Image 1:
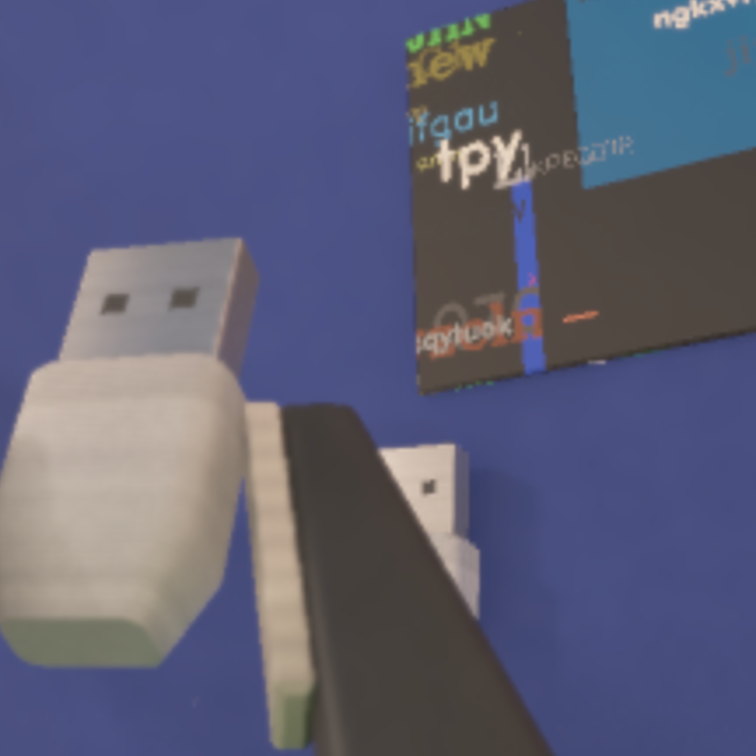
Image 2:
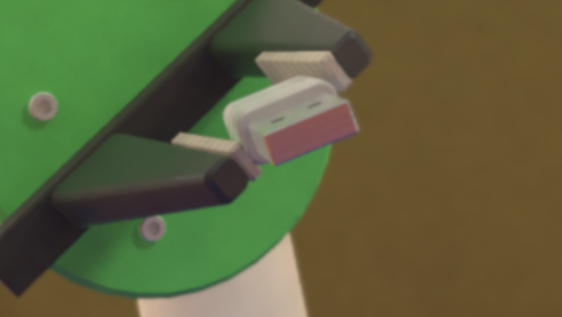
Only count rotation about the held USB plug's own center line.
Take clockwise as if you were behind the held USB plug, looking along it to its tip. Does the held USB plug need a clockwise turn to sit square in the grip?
yes
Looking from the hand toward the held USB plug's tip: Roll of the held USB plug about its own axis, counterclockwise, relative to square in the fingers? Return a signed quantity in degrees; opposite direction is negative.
20
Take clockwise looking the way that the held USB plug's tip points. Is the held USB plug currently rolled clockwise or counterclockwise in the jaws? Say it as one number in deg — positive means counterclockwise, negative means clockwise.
20
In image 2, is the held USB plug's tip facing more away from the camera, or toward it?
toward
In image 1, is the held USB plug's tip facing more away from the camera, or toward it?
away
